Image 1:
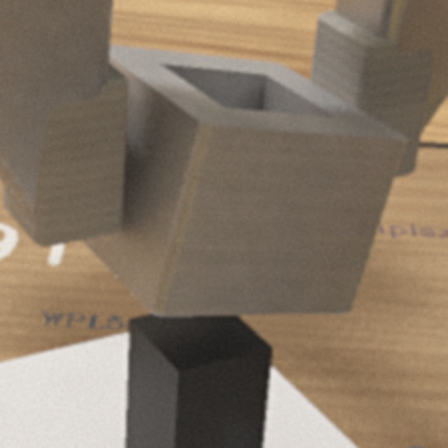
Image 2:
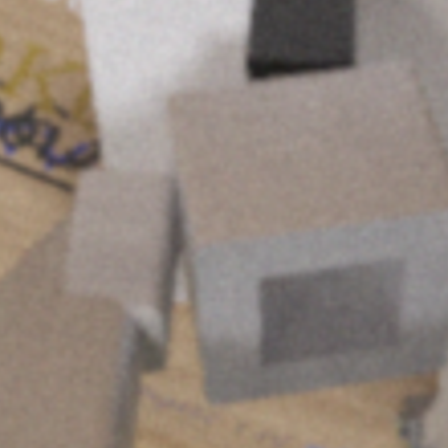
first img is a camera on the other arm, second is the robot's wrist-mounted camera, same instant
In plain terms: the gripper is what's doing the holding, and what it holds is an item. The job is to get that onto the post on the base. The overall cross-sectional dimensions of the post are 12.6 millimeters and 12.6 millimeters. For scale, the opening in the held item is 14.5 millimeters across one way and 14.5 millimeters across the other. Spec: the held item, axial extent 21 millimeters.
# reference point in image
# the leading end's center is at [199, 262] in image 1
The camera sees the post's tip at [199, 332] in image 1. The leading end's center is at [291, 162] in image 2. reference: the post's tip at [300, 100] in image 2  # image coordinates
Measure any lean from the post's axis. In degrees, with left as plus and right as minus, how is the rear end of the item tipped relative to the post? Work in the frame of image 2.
-13°

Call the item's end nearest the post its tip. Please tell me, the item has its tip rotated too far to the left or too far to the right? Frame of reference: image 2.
Too far to the left.
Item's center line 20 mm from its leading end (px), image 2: [329, 305]
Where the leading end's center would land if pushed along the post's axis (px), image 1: [194, 334]
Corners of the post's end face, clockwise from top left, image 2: [245, 59], [357, 61], [352, 140], [247, 137]
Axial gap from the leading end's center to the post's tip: 10 mm
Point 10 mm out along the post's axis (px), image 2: [297, 163]
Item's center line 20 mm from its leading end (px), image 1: [244, 98]

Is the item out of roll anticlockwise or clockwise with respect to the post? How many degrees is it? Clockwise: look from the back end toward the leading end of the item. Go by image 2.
0°

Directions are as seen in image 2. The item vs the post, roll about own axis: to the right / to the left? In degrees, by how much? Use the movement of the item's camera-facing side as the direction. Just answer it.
0°
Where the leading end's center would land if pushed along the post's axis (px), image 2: [293, 101]
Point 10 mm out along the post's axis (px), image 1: [204, 259]

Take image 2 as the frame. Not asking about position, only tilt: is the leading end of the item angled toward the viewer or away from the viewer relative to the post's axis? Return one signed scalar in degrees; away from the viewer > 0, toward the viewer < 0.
1
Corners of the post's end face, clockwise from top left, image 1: [128, 318], [219, 297], [273, 347], [178, 371]
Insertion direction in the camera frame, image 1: [-0.03, 0.89, 0.45]

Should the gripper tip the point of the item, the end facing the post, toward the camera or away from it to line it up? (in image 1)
Away from it

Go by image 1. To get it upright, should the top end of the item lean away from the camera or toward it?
toward

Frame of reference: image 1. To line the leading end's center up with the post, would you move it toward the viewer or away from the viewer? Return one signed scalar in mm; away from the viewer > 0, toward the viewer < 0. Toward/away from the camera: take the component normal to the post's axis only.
0

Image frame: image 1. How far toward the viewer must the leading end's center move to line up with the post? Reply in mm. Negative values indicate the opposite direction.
0
